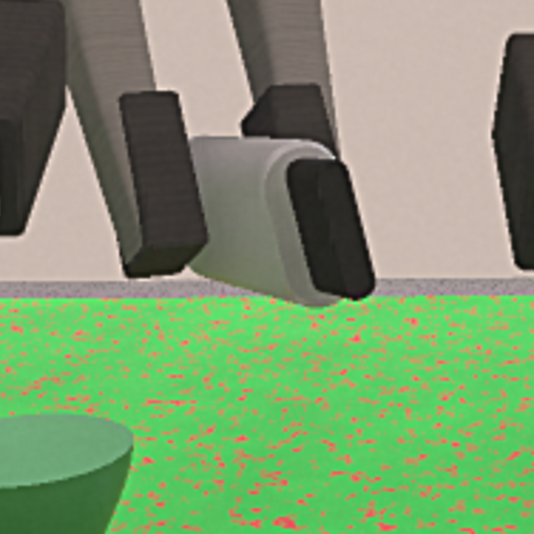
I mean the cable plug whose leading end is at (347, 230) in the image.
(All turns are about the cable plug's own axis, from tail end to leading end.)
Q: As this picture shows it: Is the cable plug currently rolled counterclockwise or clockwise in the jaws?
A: counterclockwise
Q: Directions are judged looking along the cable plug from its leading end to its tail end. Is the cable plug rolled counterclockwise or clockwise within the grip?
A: counterclockwise
